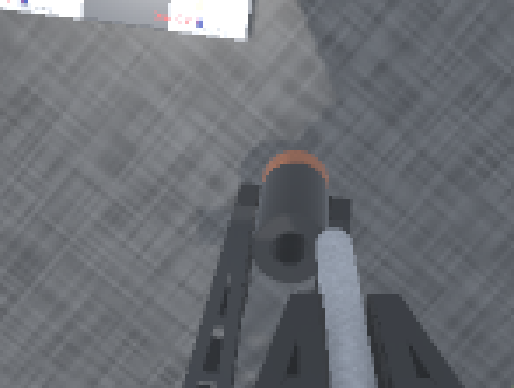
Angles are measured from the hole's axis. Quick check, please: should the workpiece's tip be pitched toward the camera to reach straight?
Yes
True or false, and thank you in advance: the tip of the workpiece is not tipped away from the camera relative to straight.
False
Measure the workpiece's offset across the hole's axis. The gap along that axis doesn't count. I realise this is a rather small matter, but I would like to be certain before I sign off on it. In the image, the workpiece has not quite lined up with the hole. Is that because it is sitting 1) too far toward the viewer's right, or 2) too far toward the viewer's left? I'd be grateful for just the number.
1
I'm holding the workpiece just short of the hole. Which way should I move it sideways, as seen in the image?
Left.
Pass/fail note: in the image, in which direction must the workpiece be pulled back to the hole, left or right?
Left
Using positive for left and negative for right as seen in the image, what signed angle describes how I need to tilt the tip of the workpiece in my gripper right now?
-2°
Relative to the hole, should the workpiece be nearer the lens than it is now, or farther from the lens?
Farther
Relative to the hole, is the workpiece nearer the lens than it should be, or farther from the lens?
Nearer
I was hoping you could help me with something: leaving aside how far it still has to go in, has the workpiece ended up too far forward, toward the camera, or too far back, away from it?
forward
